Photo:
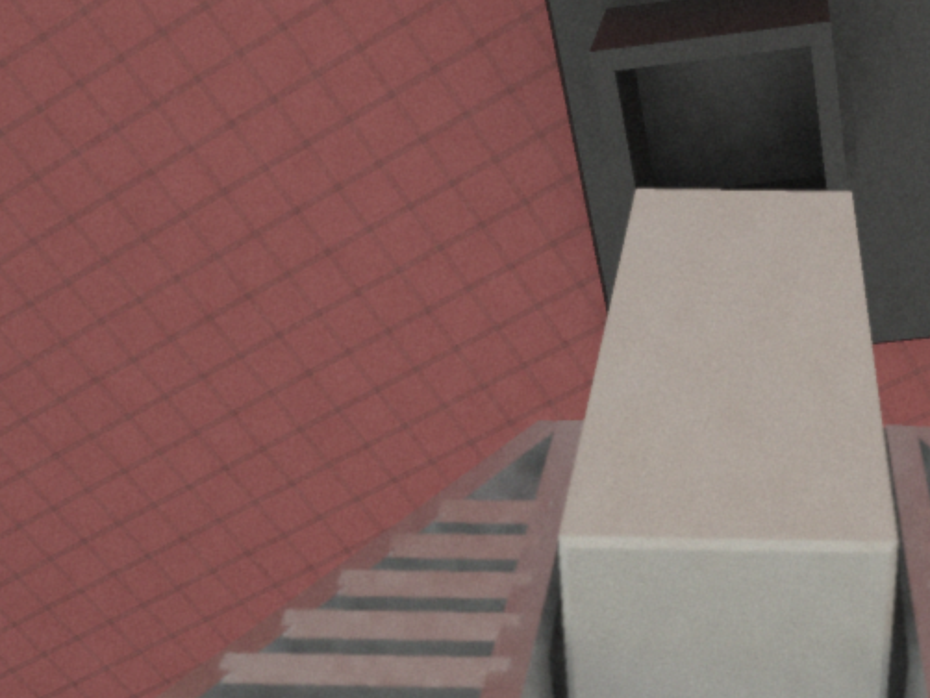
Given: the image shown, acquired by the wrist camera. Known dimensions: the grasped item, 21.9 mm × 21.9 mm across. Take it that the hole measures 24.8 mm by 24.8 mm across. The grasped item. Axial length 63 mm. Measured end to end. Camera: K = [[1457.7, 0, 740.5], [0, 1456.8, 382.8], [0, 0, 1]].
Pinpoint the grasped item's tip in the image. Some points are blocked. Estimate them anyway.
(743, 286)
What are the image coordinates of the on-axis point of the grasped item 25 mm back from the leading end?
(738, 402)
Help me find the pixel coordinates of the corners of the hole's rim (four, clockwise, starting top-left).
(614, 70), (810, 45), (831, 229), (646, 251)
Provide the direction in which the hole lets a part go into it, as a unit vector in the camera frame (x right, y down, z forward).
[0.02, -0.48, 0.88]
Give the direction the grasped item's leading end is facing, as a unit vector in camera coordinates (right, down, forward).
[0.02, -0.48, 0.88]
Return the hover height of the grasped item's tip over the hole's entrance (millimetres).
39.1
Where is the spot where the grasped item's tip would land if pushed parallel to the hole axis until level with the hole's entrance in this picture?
(748, 158)
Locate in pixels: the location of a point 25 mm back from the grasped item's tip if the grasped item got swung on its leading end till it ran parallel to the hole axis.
(738, 402)
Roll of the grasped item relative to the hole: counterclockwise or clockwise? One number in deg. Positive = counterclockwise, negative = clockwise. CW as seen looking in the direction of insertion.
-8
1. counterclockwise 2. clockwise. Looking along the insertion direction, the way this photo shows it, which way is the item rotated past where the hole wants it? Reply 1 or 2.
2
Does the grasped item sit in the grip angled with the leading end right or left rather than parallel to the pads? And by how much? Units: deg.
0°
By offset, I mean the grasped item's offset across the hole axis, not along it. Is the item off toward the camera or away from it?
away
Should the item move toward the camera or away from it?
toward
